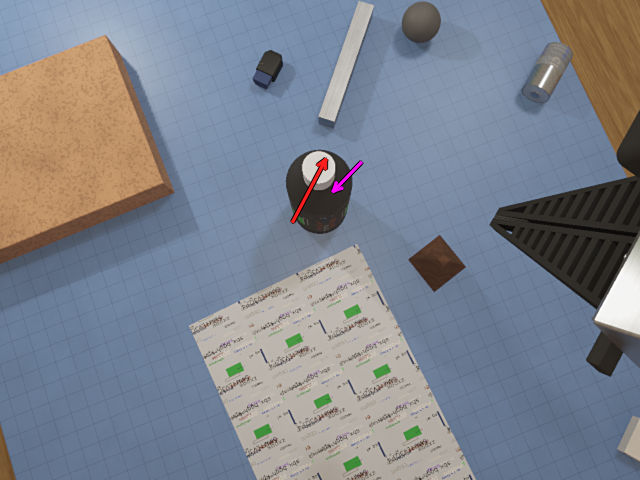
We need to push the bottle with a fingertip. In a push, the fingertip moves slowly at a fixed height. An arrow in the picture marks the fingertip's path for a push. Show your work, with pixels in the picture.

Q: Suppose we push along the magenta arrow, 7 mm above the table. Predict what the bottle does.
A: Center of mass: (319, 193)
Path: (361, 162) to (333, 191)
The push is 7 mm up, and the edge of the base is 32 mm past the center of mass.
Tipping takes table friction over about 4.6, and most tables have less.
Answer: It slides along, and stays upright.
